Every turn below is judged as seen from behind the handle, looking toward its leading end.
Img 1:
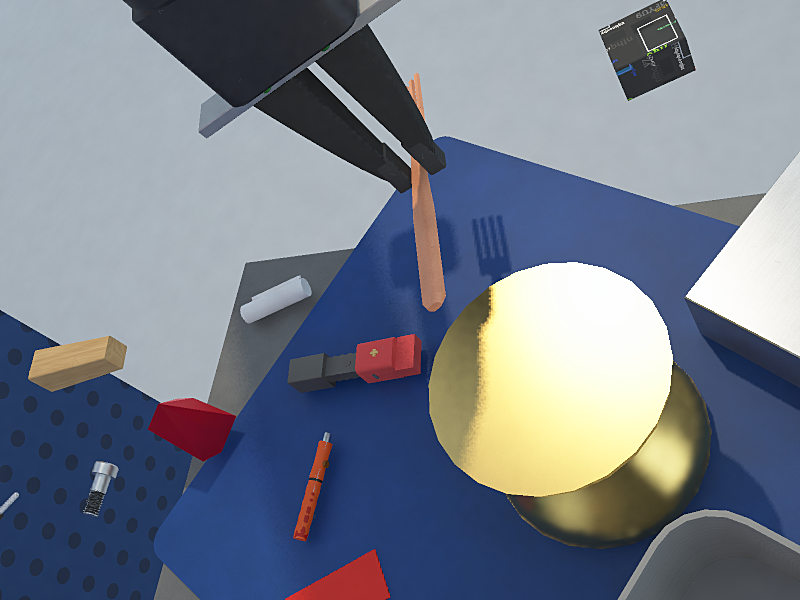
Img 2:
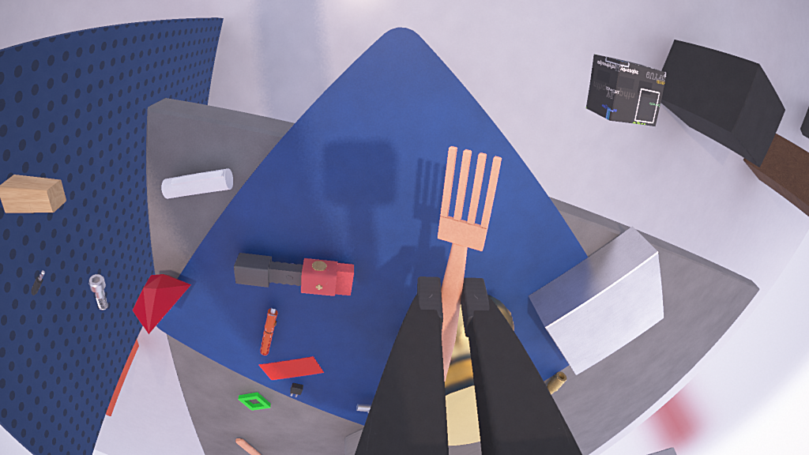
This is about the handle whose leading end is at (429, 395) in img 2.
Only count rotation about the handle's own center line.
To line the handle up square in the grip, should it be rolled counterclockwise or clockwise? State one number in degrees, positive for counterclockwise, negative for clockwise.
22
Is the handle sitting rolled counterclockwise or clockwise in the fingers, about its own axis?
clockwise
